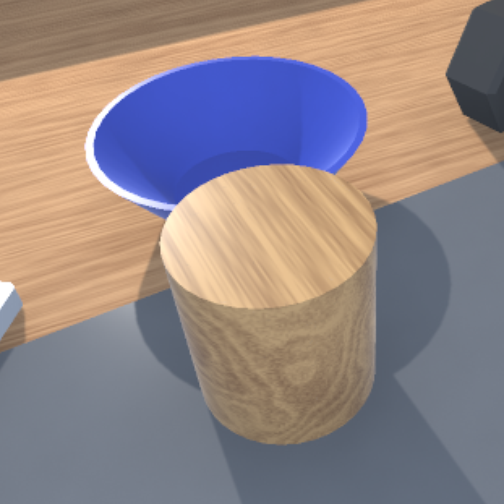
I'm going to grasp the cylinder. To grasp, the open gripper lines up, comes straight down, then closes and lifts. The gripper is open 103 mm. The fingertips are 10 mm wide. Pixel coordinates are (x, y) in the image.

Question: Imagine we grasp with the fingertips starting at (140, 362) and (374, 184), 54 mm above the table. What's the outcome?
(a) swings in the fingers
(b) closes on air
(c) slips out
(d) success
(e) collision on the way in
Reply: d
